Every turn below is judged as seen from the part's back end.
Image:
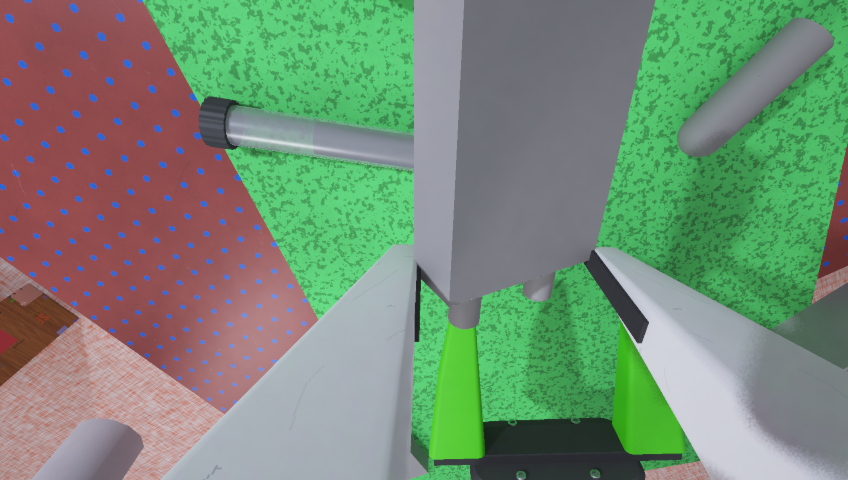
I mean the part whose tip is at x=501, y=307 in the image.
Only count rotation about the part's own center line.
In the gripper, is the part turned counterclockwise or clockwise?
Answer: Counterclockwise
